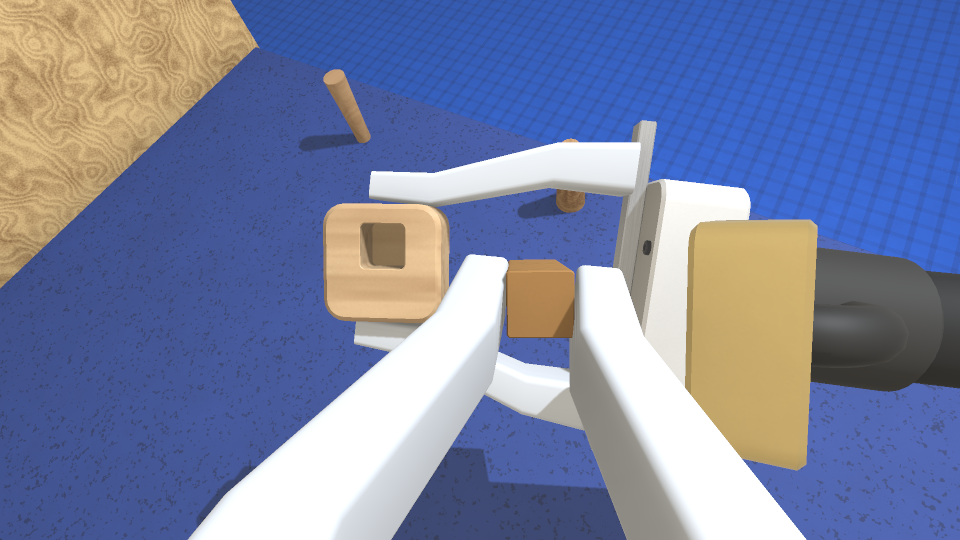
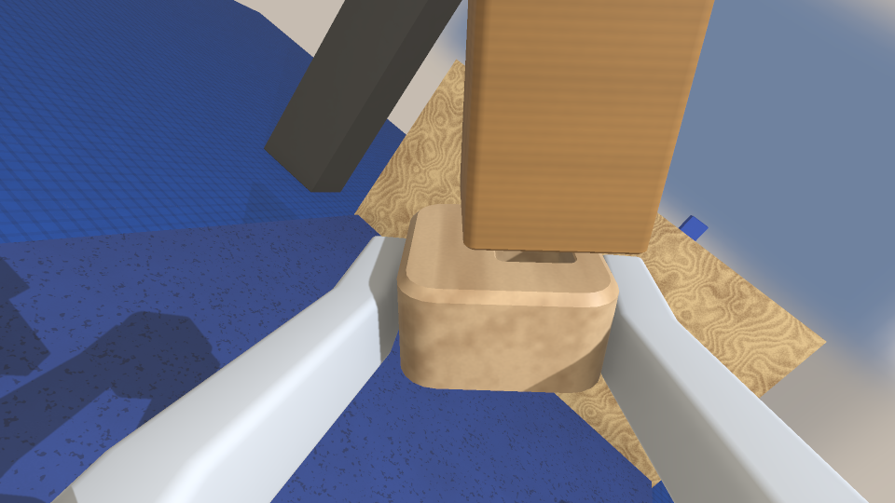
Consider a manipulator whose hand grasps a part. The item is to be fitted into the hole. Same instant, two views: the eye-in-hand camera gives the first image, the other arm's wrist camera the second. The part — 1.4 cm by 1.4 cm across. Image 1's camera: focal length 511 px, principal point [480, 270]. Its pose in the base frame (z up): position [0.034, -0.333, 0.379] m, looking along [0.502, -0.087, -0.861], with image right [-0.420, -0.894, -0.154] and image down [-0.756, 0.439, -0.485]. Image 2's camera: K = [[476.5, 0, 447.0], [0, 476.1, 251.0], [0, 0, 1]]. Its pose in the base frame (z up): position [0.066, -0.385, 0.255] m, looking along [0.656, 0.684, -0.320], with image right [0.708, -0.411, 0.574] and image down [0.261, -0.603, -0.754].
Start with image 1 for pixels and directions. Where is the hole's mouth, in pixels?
[382, 246]
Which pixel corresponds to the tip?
[532, 283]
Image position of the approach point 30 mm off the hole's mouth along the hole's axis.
[354, 250]
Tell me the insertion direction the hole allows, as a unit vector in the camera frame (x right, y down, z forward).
[0.08, -0.09, 0.99]
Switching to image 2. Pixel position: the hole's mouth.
[531, 243]
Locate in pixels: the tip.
[541, 214]
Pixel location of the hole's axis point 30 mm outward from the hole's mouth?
[548, 97]
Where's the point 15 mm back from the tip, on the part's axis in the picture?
[567, 25]
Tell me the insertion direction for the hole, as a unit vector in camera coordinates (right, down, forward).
[-0.01, 0.88, 0.48]
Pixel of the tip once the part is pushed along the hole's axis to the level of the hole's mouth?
[513, 446]
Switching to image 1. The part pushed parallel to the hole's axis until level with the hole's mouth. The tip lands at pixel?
[530, 273]
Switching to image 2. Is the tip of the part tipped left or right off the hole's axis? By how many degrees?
left, 1 degree
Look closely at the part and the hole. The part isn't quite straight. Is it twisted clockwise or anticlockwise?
anticlockwise
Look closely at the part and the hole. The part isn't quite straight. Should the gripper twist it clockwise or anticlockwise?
clockwise
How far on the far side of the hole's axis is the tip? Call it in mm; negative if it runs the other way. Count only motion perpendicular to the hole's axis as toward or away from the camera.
-53
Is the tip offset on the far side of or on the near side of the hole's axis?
near side
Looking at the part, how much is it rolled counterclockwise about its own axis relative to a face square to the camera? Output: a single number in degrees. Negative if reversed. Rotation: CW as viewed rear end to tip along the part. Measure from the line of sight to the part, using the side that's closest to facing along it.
13
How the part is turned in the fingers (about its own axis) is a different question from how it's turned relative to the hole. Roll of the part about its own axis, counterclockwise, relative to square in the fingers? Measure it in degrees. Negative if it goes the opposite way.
6
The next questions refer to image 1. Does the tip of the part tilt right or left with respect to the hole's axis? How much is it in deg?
left, 1 degree
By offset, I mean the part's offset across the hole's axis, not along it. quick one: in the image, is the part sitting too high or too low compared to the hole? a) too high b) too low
b
